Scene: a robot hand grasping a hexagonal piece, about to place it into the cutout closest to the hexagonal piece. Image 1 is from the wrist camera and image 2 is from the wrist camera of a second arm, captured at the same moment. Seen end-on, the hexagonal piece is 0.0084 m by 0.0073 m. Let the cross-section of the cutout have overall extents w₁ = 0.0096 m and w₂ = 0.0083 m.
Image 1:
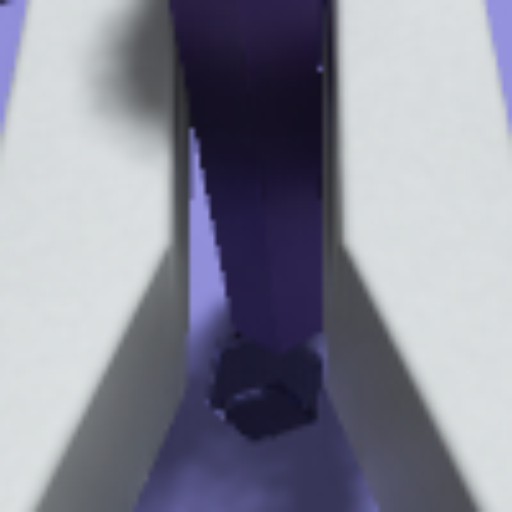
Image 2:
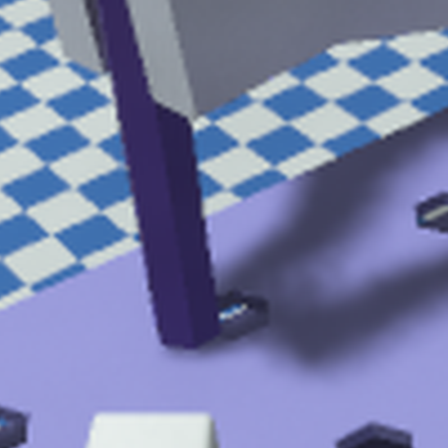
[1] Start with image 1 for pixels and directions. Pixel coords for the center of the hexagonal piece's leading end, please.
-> x=279, y=303
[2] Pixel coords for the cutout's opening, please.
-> x=265, y=381
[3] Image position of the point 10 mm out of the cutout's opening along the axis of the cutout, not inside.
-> x=264, y=341
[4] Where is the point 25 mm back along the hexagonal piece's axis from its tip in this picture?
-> x=268, y=196
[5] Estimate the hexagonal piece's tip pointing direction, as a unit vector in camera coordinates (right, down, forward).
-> [0.04, 0.41, 0.91]
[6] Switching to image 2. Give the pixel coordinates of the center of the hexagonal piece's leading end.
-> x=188, y=328
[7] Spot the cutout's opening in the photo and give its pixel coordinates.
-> x=233, y=315
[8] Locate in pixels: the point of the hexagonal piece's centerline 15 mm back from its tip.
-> x=170, y=222
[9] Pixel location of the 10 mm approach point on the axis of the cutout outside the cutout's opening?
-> x=219, y=247
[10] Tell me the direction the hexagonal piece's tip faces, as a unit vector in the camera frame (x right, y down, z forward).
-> [0.02, 0.70, 0.72]
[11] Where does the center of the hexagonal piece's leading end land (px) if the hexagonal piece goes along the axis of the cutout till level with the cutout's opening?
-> x=190, y=336
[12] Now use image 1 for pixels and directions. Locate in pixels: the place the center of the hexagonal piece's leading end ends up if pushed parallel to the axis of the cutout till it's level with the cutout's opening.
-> x=279, y=308
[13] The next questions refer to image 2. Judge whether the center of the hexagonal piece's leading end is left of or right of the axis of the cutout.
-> left
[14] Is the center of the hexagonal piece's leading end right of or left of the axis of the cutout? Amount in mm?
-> 5.6 mm left
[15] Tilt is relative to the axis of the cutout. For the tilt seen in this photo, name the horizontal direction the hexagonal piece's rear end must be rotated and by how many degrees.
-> Left, 3°
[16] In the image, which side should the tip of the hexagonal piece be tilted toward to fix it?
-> Right
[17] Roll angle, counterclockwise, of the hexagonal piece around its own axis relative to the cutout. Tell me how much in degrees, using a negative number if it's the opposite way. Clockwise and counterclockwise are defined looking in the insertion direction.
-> 11
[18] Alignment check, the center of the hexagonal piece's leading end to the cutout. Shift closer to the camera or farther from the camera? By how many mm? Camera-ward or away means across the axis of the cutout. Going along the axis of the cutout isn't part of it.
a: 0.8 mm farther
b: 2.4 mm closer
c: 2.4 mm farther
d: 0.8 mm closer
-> c
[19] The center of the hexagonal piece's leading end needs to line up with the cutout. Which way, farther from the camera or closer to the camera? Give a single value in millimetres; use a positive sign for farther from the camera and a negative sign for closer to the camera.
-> 2.4
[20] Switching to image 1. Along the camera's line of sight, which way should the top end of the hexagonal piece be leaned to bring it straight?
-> Away from the camera
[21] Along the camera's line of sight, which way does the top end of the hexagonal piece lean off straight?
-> Toward the camera
